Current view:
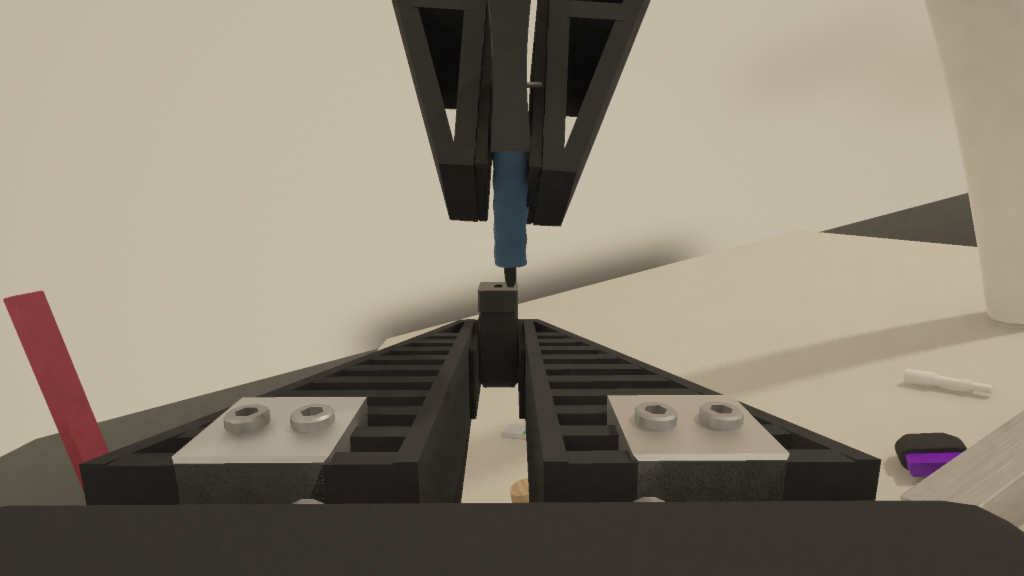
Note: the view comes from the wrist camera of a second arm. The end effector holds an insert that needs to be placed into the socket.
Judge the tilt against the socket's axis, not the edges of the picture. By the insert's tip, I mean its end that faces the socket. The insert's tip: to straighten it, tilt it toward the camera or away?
Toward, by 16°.
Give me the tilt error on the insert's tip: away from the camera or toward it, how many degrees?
Away from the camera, 16°
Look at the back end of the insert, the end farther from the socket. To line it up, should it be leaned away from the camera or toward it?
Away
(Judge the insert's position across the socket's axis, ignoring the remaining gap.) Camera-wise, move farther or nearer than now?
Farther
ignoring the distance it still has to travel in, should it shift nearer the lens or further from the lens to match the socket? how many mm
further from the lens, 61 mm
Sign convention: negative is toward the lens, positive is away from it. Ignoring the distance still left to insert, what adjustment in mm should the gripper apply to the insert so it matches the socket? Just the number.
61
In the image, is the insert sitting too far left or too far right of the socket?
Right
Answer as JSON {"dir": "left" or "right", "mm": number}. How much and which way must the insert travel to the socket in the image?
{"dir": "left", "mm": 2}
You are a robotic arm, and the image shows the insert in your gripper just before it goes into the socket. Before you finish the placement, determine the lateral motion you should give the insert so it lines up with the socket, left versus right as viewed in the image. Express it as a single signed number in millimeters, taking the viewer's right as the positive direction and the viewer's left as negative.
-2 mm
